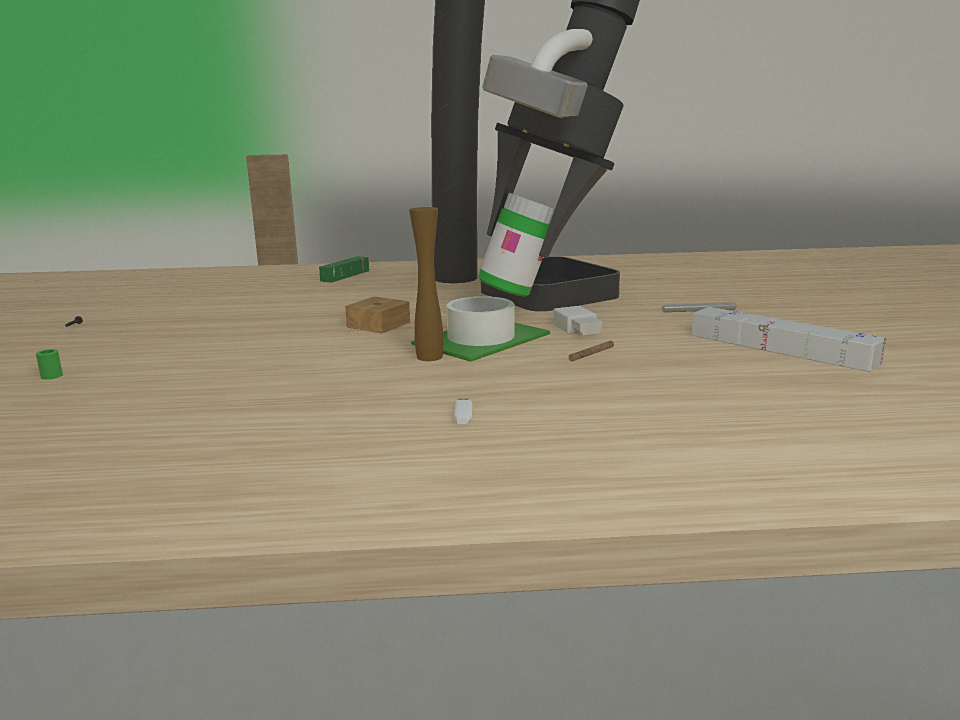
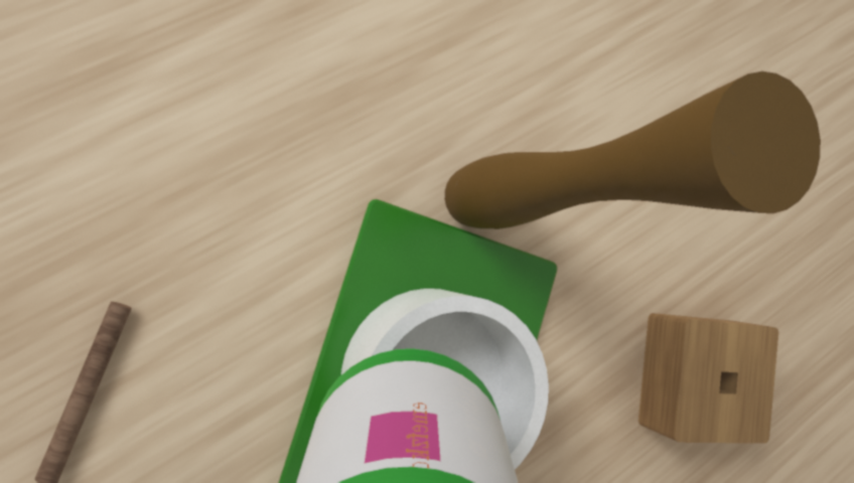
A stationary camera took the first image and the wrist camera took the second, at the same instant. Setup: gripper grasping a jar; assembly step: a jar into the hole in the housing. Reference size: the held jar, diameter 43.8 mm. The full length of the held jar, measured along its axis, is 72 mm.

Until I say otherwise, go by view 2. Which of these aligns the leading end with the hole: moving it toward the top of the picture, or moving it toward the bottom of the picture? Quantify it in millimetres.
2.7 mm up
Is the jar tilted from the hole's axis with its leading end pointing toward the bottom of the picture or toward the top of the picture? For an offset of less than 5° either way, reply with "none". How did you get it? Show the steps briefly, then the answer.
Leading end at (408, 430)
10 mm back along its center line: (408, 454)
If it were straight, that would be at (421, 444)
The difference has a component of 9.8 px toward the bottom of the picture
At about 4.47 px/mm, that's 9.8 / 4.47 = 2.2 mm
Its back end leans asin(2.2 / 10) = 13° that way, so its leading end points toward the top of the picture
=> Up
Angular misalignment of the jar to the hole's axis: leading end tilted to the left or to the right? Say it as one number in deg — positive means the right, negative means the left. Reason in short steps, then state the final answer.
Leading end at (408, 430)
10 mm back along its center line: (408, 454)
If it were straight, that would be at (421, 444)
The difference has a component of 12.3 px to the left
At about 4.3 px/mm, that's 12.3 / 4.3 = 2.9 mm
Its back end leans asin(2.9 / 10) = 17° that way, so its leading end points to the right
=> 17
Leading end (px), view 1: (502, 287)
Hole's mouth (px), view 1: (480, 304)
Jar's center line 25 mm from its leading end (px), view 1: (513, 258)
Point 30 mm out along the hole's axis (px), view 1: (479, 268)
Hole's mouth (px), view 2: (458, 397)
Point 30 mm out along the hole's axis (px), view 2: (507, 430)
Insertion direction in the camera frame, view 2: [-0.31, 0.00, 0.95]
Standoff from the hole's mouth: 15.3 mm
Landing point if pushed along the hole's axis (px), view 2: (392, 413)
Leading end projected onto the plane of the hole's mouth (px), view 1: (502, 305)
